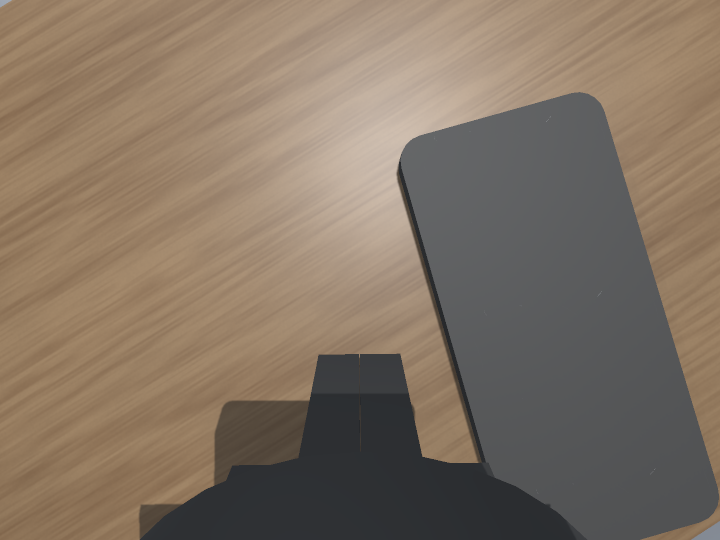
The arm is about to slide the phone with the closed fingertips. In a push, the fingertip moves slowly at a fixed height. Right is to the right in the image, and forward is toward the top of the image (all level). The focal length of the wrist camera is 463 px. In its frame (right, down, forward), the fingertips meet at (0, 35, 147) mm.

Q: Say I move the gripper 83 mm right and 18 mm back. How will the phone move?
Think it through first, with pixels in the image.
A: The push goes from (359, 380) to (621, 438).
In the image, it goes mostly right.
The center of mass is at (552, 325).
The push's line passes below the center of mass.
Pushing right, below the center of mass, turns it counterclockwise.
Answer: It slides, and turns counterclockwise by about 40° (seen from above).

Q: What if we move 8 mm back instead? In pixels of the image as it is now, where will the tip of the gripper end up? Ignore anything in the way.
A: (359, 405)

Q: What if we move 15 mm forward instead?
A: (359, 333)

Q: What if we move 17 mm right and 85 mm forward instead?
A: (412, 114)
